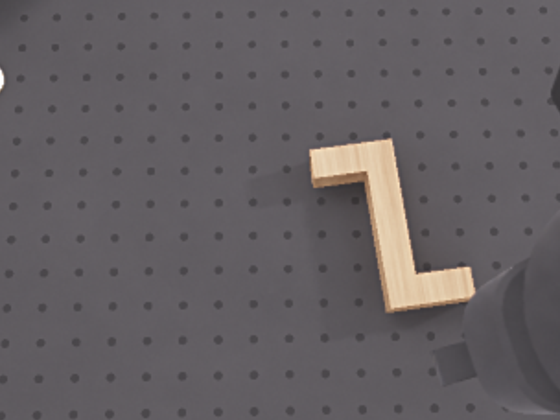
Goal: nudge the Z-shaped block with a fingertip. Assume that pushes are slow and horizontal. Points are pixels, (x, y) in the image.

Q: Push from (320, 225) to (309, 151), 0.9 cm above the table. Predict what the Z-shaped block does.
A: It slides, and turns clockwise by about 15° (seen from above).
